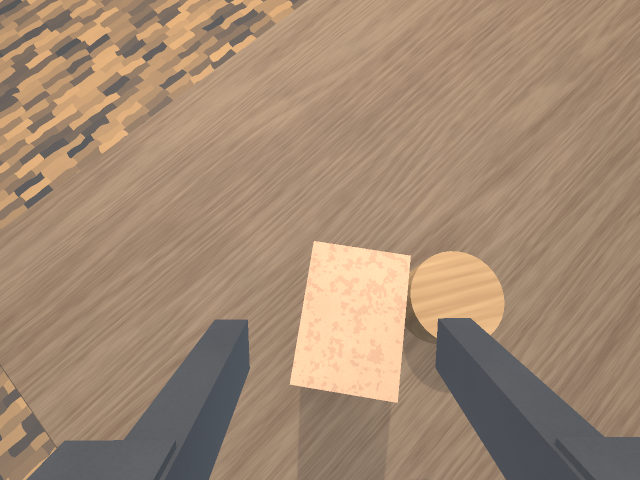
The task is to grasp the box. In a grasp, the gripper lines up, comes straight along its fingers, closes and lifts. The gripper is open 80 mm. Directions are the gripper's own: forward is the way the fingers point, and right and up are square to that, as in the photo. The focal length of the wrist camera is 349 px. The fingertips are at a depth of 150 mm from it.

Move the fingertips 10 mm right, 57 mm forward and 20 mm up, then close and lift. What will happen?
It's held firmly, and lifts cleanly.

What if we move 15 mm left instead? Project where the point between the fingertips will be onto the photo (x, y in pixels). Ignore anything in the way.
(306, 343)

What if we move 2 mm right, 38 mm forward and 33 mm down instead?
(340, 366)

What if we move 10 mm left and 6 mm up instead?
(319, 330)

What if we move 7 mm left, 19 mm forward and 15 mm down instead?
(326, 355)

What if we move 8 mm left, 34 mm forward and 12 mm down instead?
(323, 336)

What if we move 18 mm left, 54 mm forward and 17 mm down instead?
(305, 328)

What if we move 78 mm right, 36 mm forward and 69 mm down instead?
(476, 428)

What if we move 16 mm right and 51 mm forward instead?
(364, 302)
